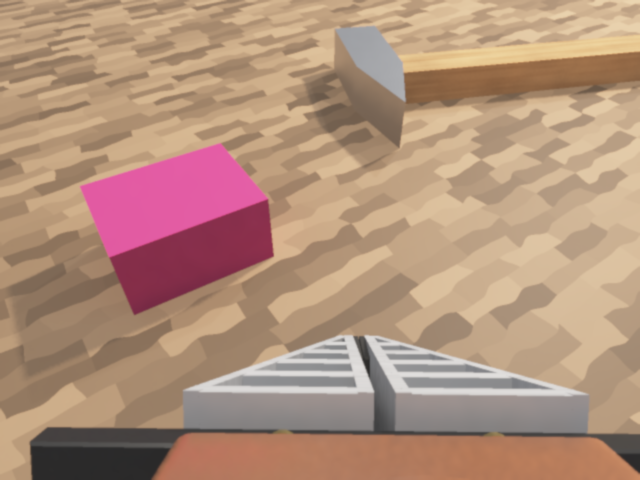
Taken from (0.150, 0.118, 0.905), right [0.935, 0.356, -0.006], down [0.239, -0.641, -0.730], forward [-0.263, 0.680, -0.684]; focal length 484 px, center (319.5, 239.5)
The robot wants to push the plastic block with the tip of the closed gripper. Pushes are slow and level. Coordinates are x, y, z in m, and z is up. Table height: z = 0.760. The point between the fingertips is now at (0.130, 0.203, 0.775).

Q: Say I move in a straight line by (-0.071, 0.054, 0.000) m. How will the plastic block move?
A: It slides, and turns counterclockwise by about 35° (seen from above).

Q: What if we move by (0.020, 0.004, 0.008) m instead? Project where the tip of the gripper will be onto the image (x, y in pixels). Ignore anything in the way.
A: (428, 348)

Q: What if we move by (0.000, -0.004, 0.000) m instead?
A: (354, 364)

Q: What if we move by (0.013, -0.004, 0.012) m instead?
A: (398, 357)

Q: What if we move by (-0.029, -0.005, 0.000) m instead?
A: (267, 339)
